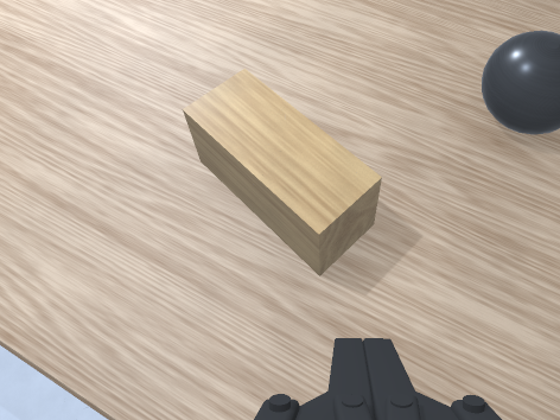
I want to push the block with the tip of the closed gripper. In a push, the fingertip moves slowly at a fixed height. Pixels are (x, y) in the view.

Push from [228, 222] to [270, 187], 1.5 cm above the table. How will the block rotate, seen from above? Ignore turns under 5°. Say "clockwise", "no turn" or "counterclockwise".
no turn
